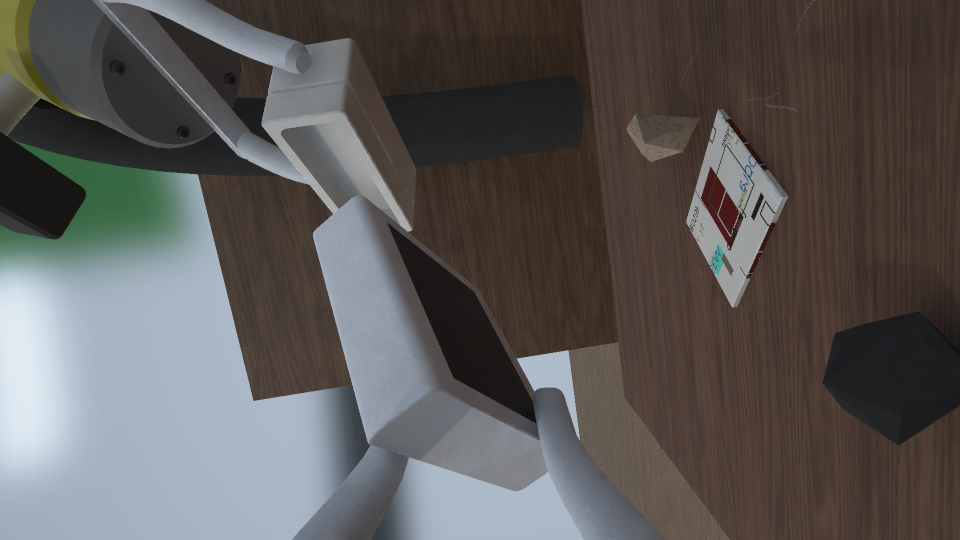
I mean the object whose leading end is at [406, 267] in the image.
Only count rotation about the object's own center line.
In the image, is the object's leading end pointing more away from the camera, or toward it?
away
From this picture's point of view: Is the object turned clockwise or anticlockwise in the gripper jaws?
anticlockwise
